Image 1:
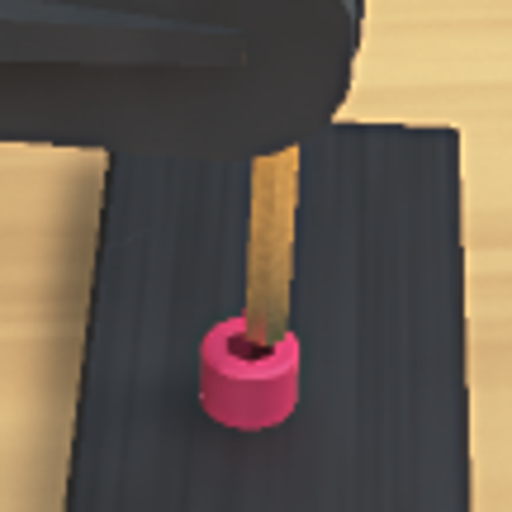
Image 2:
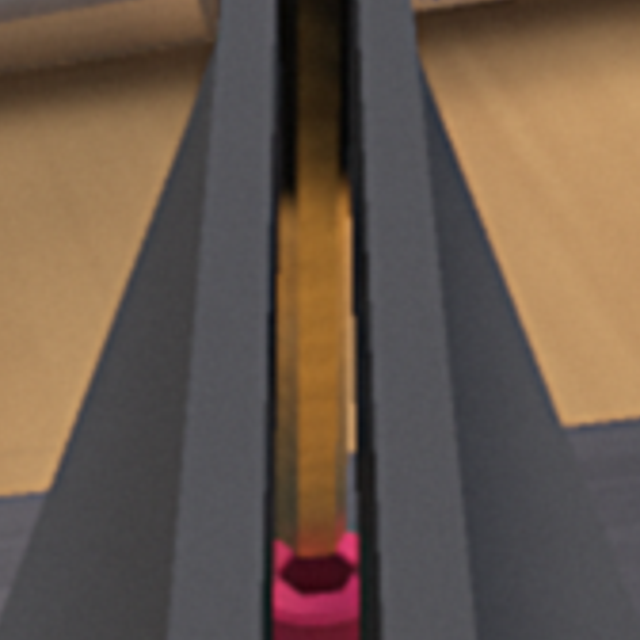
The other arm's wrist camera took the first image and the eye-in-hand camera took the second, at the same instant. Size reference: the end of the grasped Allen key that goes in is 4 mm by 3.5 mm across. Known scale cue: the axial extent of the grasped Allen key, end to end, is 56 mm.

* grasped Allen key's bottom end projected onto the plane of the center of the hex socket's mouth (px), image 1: [264, 345]

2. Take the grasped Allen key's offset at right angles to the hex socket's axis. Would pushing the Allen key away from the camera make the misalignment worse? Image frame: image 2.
Yes

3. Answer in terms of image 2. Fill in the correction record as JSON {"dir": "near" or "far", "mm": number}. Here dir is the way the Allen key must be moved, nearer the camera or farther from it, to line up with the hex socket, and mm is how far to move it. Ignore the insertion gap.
{"dir": "near", "mm": 1.2}
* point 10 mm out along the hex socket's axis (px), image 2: [307, 423]
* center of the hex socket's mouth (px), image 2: [317, 570]
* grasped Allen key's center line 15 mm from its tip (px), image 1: [273, 196]
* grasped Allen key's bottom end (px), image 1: [265, 333]
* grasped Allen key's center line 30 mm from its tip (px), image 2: [312, 65]
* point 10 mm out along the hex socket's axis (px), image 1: [255, 251]
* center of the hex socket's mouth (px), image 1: [250, 344]
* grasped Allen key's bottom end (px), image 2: [311, 539]
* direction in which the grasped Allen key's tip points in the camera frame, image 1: [-0.01, 0.76, 0.65]
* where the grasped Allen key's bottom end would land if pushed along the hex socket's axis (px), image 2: [312, 557]
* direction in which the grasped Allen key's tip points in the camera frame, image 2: [0.00, 0.89, 0.46]
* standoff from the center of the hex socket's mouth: 1.3 mm
